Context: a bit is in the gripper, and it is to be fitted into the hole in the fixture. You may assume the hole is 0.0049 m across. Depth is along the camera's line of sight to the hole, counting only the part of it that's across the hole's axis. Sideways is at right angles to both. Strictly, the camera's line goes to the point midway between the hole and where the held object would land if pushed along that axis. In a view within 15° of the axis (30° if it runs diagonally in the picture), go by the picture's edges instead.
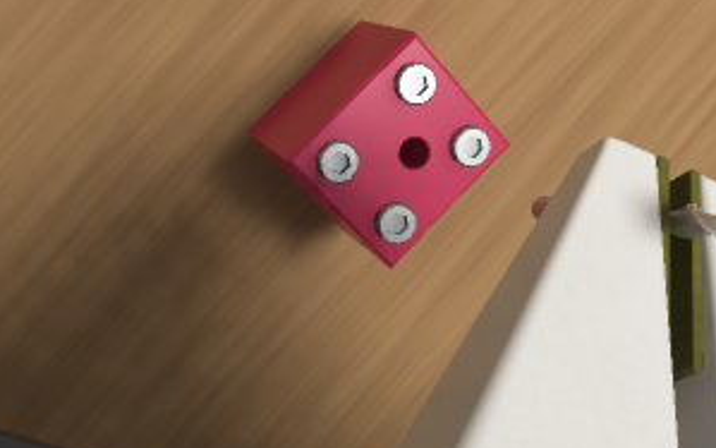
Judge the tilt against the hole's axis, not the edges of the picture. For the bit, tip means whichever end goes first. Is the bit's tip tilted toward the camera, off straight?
No.

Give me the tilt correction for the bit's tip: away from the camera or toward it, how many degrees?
Toward the camera, 8°

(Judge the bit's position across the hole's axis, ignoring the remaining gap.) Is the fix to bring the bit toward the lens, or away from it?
Toward the lens, 2.9 mm.

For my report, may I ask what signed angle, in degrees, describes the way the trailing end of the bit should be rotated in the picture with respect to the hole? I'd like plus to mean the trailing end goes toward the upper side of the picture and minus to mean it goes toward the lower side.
-8°
